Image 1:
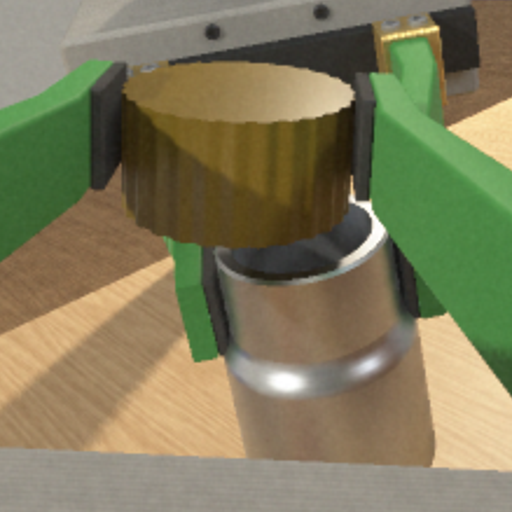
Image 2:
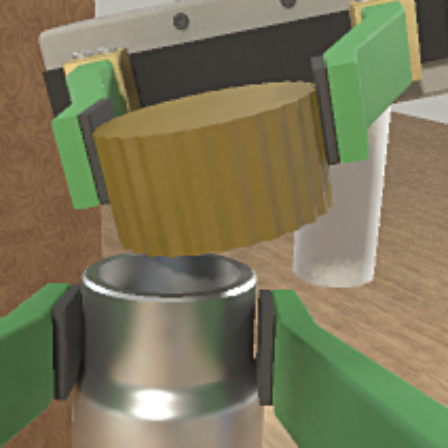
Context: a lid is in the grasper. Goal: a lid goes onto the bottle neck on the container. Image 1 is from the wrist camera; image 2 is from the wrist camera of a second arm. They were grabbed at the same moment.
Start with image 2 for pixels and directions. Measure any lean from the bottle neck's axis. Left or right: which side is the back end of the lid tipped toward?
Left

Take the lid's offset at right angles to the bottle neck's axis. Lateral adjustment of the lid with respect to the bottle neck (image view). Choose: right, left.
Left

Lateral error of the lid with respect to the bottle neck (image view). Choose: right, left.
Right

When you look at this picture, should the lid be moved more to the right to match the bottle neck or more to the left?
left

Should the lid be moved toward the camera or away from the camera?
toward the camera

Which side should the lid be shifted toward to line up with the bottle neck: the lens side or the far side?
the lens side

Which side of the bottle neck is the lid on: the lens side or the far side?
the far side

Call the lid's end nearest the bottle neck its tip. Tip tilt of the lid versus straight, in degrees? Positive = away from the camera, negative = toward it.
+4°

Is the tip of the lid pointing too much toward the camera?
No

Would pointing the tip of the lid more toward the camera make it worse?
No
